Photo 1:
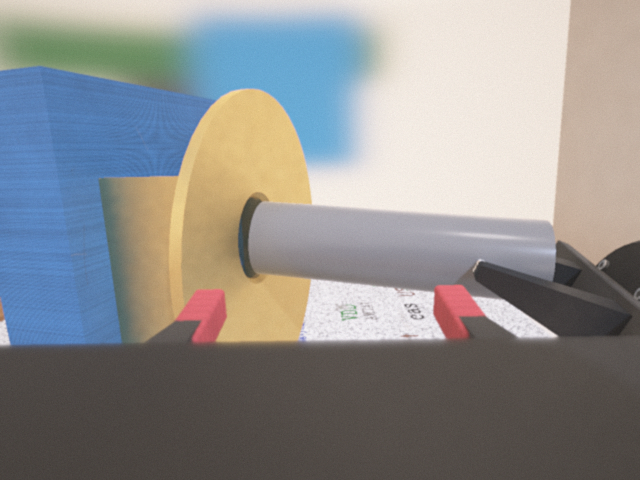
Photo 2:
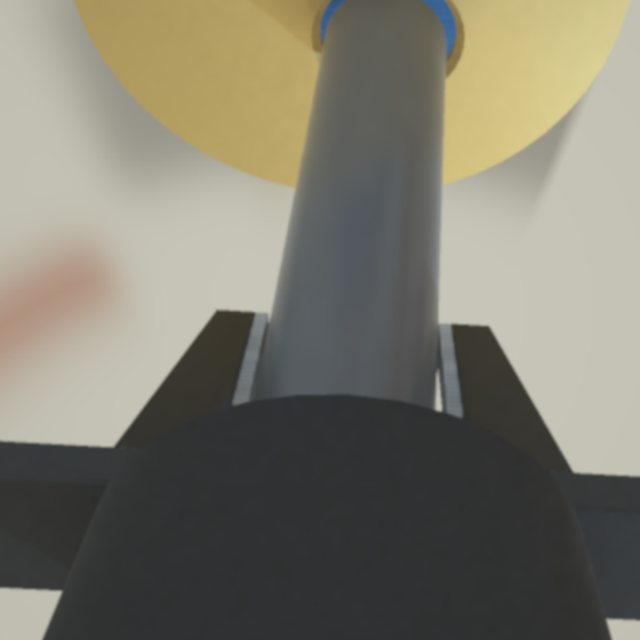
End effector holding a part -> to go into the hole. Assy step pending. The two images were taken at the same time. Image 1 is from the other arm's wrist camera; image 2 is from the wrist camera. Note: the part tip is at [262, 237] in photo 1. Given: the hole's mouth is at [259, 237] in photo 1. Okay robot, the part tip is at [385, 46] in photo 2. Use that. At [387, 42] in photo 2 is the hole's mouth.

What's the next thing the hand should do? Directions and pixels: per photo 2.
Swing the part's tail end 2° right and 4° away from the camera, pivoting on its tip. Then slide it straight in.
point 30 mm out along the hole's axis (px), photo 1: [327, 239]
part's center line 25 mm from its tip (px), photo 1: [320, 242]
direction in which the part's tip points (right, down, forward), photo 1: [-0.97, -0.08, 0.22]
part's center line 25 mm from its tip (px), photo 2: [378, 111]
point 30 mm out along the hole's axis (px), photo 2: [384, 129]
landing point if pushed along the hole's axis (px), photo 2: [385, 42]
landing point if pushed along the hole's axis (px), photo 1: [259, 237]
